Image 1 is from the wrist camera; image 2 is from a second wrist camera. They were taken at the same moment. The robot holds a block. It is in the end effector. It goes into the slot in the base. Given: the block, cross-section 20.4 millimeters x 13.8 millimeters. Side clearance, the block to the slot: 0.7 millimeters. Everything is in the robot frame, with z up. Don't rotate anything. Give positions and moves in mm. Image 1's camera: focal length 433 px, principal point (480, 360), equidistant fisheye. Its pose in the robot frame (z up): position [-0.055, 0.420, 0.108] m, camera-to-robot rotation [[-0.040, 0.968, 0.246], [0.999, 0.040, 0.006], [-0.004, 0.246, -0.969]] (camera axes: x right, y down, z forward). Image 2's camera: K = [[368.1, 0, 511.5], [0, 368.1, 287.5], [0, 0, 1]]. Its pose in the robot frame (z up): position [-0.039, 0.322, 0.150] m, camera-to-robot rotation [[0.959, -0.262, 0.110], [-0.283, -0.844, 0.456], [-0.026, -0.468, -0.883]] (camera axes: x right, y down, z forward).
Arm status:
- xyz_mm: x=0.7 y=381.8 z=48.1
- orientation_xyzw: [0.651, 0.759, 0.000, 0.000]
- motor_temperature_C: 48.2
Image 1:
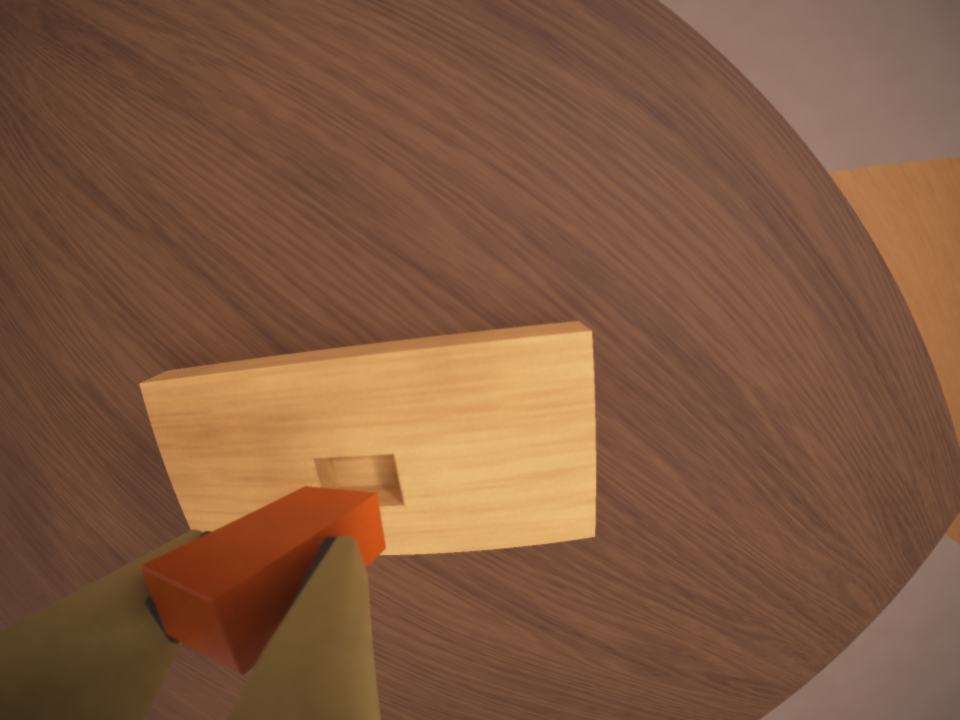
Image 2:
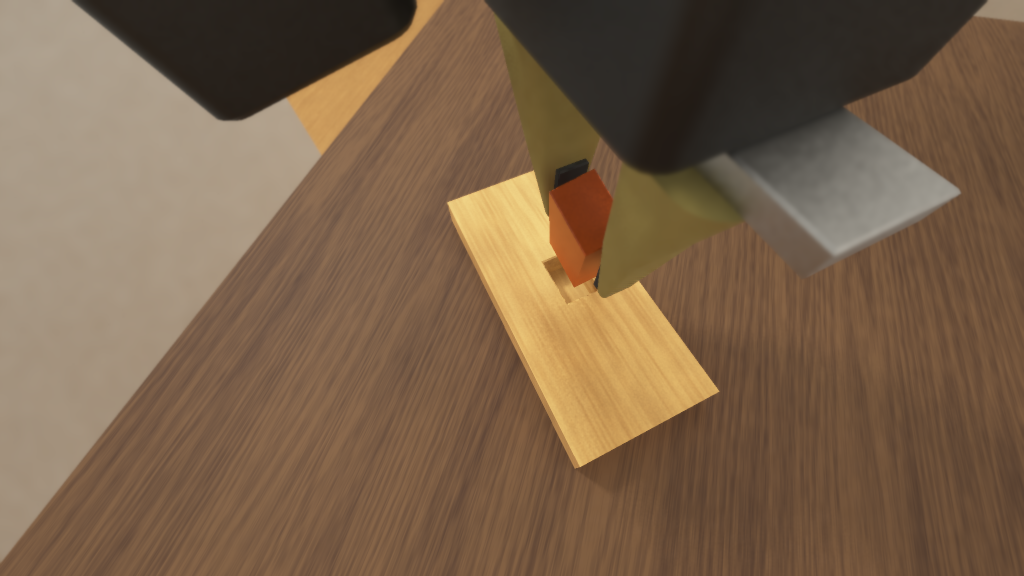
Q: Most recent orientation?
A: [0.651, 0.759, 0.000, 0.000]
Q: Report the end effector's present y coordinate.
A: 381.8
